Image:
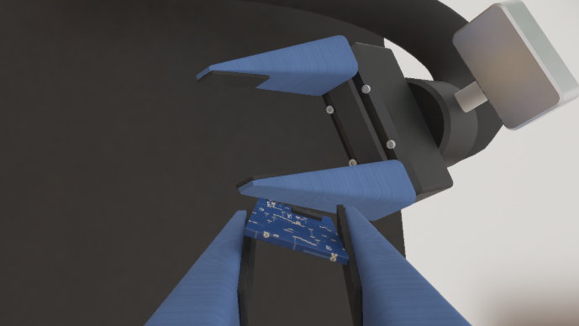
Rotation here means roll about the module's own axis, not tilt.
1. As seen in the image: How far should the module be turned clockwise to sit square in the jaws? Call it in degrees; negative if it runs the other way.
-18.2
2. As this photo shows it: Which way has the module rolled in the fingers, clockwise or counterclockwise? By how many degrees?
Clockwise, 18.2°
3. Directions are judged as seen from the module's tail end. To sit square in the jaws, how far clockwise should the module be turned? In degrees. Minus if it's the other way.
-18.2
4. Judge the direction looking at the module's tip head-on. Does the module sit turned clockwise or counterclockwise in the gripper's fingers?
Counterclockwise
